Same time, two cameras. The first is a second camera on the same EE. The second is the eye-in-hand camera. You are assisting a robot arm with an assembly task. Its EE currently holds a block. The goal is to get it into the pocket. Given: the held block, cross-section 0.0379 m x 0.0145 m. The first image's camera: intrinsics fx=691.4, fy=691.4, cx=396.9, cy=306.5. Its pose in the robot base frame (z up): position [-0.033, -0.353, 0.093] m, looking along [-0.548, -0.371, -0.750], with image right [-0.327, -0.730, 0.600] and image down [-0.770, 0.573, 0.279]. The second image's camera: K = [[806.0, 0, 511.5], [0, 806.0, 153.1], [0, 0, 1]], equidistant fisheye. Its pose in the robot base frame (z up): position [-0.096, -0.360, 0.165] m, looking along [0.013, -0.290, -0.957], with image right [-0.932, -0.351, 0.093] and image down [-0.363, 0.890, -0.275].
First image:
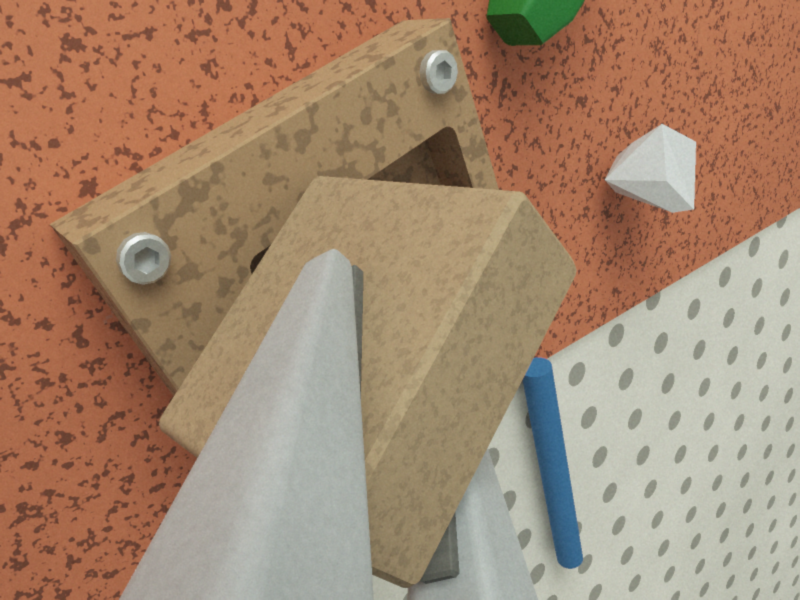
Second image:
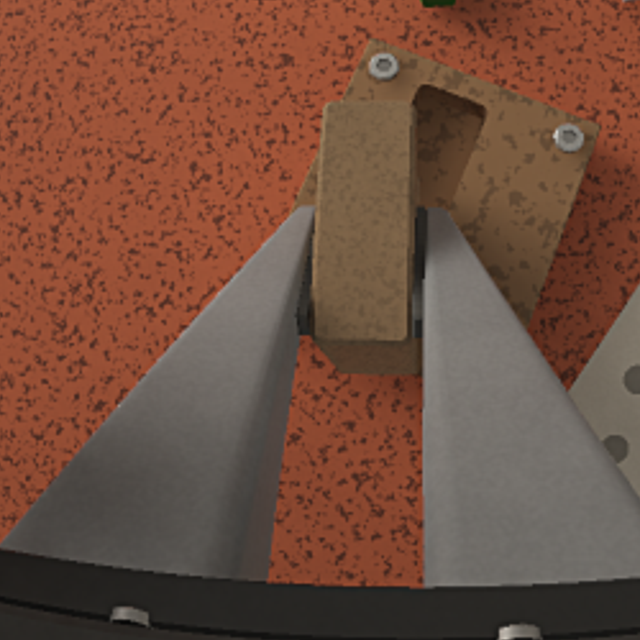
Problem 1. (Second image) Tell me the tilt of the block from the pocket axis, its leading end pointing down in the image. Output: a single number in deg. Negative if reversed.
+7
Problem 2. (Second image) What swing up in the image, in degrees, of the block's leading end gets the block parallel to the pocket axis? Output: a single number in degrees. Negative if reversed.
+7
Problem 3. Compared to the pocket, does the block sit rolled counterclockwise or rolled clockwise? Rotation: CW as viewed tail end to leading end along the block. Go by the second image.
Counterclockwise
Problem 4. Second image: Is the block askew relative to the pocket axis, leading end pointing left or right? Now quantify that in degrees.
0°
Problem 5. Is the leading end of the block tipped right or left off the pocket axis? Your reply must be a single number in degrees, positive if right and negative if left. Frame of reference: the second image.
0
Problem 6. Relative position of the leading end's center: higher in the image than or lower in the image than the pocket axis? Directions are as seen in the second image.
Lower
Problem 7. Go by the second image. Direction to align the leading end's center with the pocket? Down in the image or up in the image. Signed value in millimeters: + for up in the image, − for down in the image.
+19.1
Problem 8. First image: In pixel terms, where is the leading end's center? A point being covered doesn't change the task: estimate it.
(276, 320)
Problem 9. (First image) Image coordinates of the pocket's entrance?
(375, 231)
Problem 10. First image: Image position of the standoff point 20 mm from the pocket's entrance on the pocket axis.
(467, 263)
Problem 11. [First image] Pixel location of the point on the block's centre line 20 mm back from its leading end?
(374, 356)
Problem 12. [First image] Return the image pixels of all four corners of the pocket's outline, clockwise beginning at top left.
(245, 262), (452, 121), (478, 207), (292, 348)
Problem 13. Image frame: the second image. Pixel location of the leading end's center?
(378, 273)
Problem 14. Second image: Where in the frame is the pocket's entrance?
(419, 180)
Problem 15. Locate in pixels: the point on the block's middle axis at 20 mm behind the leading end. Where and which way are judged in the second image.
(370, 243)
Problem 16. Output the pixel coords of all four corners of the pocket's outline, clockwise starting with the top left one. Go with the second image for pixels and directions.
(421, 81), (490, 107), (418, 285), (344, 256)
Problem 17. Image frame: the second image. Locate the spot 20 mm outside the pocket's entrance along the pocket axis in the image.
(416, 151)
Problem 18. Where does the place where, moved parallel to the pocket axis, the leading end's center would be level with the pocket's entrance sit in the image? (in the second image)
(379, 276)
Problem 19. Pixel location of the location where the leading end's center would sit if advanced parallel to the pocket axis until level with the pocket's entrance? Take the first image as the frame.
(263, 312)
